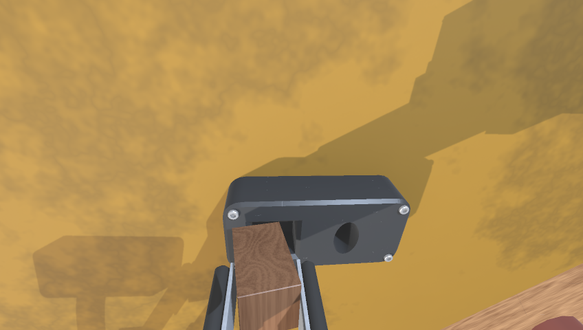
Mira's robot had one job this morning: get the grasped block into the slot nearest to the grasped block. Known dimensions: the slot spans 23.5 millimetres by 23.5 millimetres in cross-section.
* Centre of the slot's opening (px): x=273, y=241
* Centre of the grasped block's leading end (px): x=256, y=243
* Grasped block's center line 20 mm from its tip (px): x=262, y=274
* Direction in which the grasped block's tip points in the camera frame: [-0.27, -0.38, 0.88]
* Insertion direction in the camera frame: [-0.11, -0.49, 0.87]
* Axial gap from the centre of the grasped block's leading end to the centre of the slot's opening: 5.2 mm
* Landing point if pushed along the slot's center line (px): x=256, y=235
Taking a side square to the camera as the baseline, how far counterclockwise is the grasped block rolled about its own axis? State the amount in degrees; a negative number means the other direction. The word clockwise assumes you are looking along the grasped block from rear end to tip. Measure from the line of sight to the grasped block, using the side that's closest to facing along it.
-7.4
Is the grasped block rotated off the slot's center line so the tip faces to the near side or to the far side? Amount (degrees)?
6.4 degrees to the far side
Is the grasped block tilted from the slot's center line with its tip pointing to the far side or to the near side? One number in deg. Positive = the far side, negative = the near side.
6.4
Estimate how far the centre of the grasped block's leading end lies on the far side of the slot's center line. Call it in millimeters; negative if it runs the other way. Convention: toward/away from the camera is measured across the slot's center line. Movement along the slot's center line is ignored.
-4.6
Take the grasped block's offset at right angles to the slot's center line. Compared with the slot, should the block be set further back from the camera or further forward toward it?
Further back
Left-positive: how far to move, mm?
-8.5 mm
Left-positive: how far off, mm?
8.5 mm
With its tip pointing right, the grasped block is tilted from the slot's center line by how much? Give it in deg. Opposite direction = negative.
-9.0
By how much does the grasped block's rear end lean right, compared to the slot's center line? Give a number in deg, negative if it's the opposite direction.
9.0
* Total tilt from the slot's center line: 11.0 degrees
